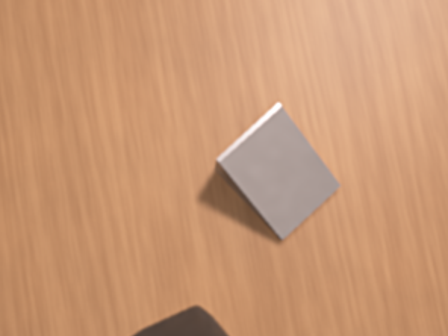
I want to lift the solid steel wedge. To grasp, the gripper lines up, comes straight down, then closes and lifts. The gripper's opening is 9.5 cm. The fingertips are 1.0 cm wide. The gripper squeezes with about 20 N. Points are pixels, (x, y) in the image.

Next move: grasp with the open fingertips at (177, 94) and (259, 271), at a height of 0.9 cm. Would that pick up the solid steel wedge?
No.
